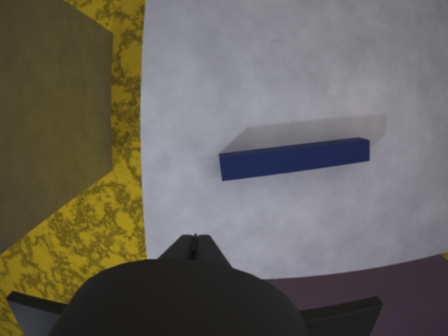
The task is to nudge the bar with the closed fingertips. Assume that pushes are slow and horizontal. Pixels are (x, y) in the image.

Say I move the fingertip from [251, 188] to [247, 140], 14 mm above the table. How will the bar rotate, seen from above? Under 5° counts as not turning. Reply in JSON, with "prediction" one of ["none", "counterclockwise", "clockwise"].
{"prediction": "clockwise"}
